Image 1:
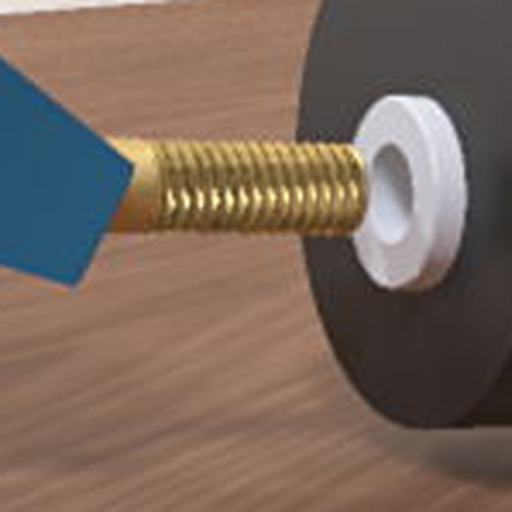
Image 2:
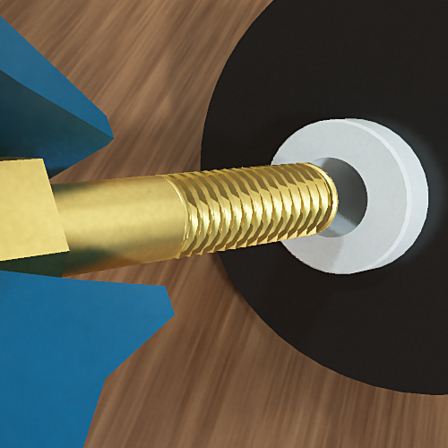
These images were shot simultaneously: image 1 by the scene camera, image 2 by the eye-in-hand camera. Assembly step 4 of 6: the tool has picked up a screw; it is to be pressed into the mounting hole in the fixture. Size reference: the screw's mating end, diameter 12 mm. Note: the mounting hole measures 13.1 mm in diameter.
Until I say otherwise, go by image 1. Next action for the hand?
It's lined up and straight, so guide it straight in.

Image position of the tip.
(350, 190)

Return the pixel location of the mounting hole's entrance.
(389, 193)

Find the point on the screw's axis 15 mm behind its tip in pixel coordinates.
(243, 188)

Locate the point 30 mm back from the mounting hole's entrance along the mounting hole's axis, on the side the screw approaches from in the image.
(175, 190)

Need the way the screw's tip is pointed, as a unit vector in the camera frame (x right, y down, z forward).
[0.82, -0.06, 0.57]

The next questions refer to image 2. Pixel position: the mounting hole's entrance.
(327, 197)

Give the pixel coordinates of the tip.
(304, 199)

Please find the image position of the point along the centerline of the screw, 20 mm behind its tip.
(208, 211)

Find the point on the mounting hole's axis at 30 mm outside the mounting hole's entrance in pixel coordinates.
(183, 216)

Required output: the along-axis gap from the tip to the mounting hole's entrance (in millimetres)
5.6

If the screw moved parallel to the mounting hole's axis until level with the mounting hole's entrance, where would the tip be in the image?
(328, 196)

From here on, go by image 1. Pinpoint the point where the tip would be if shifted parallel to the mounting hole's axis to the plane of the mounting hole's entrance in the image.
(389, 190)
